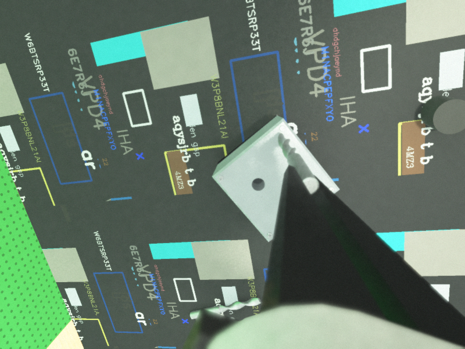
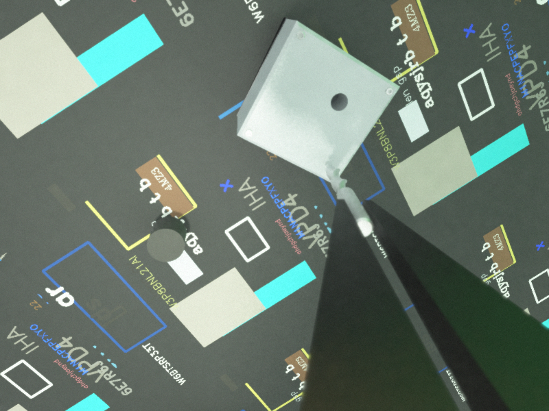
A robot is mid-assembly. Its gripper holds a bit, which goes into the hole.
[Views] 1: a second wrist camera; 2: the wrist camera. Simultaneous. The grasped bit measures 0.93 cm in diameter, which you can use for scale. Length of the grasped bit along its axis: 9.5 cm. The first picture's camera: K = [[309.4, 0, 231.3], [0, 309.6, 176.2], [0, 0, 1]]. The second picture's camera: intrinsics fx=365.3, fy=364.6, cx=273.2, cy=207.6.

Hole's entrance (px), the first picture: (258, 184)
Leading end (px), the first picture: (282, 138)
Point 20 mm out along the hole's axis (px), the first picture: (259, 191)
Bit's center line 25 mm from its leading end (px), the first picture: (287, 147)
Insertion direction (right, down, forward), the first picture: [0.05, -0.23, 0.97]
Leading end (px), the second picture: (331, 168)
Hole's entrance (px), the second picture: (339, 102)
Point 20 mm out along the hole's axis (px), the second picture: (347, 109)
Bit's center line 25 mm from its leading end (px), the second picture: (337, 179)
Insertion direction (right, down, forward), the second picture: [-0.08, -0.47, 0.88]
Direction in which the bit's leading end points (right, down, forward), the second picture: [0.01, -0.37, 0.93]
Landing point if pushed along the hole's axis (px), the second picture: (330, 166)
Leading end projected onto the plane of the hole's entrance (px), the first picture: (281, 137)
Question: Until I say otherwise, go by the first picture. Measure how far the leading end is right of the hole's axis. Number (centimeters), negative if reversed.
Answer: 1.76
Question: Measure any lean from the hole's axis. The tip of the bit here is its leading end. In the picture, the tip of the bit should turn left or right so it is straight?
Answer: right
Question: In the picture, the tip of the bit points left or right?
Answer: left
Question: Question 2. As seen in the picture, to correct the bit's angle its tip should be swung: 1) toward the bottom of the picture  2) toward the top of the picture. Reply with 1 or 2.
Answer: 1
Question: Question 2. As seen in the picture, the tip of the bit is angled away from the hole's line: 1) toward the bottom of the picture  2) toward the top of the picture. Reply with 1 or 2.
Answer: 2
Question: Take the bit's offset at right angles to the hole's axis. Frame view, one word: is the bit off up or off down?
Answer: up
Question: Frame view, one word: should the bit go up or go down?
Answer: down
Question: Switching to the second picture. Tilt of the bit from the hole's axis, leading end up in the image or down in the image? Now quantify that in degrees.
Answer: 7 deg down
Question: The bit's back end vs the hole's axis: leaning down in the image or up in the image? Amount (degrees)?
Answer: 7 deg up
